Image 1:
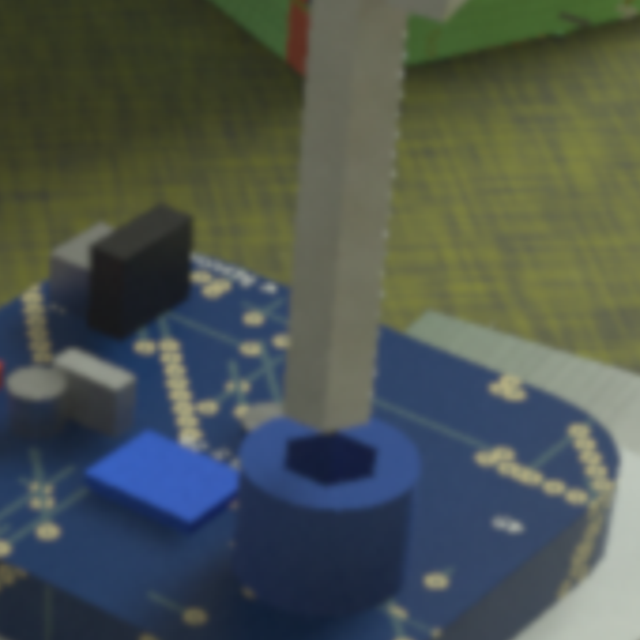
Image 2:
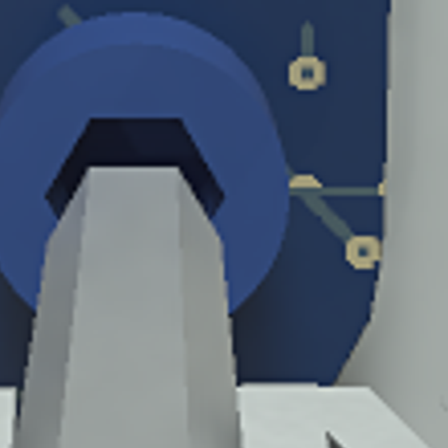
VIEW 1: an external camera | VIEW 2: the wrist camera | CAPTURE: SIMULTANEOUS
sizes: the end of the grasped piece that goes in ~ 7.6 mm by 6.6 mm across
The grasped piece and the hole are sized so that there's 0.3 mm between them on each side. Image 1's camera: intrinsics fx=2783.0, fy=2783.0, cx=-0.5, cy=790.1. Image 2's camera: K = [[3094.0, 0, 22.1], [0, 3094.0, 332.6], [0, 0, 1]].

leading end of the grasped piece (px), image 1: (326, 411)
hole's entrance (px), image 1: (329, 458)
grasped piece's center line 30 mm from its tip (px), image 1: (357, 39)
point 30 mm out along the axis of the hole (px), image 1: (362, 100)
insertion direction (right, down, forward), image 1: [0.00, 0.77, 0.64]
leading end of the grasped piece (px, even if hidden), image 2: (134, 238)
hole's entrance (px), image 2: (135, 196)
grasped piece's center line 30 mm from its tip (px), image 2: (129, 410)
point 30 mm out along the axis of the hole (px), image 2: (142, 360)
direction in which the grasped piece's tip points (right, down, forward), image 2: [0.04, -0.23, 0.97]
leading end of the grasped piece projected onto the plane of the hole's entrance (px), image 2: (133, 217)
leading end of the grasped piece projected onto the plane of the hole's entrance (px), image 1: (322, 463)
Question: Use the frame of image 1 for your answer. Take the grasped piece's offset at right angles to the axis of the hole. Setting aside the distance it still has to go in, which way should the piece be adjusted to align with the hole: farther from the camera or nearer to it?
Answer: Farther
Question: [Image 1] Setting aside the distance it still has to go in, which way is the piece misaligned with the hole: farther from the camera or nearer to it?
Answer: Nearer
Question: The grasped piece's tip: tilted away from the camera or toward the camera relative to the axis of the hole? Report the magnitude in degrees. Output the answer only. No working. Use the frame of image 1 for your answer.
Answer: toward, 1 degree
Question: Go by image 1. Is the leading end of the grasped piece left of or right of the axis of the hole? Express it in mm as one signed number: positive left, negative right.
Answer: 0.6
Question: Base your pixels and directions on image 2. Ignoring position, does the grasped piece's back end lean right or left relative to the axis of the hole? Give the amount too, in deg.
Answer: left, 1 degree
